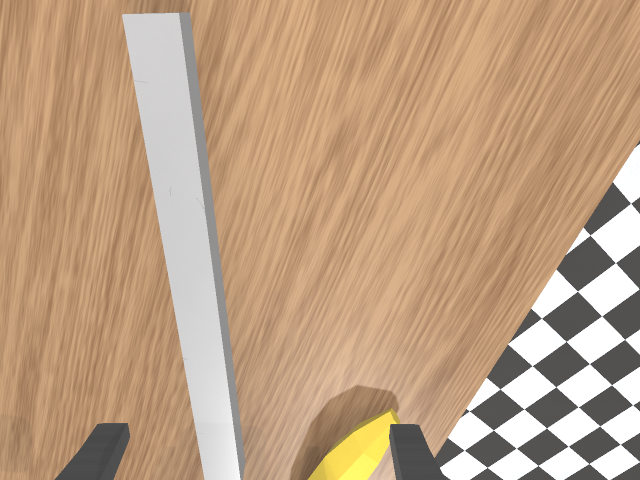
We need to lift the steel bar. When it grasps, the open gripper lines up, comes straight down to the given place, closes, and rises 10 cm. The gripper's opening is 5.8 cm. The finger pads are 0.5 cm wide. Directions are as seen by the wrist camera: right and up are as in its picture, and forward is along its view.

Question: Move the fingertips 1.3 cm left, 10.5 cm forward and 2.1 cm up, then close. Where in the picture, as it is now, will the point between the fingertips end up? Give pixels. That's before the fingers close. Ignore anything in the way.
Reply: (259, 288)

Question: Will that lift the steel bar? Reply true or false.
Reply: false

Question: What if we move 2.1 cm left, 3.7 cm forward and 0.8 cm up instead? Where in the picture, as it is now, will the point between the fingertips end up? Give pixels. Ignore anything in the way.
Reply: (204, 355)

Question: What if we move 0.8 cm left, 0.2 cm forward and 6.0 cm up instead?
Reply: (225, 163)

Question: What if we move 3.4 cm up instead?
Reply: (260, 277)

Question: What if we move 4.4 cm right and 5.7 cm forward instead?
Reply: (409, 364)

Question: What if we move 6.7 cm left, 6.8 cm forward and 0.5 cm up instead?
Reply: (98, 343)

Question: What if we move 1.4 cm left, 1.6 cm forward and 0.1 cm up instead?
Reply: (214, 402)
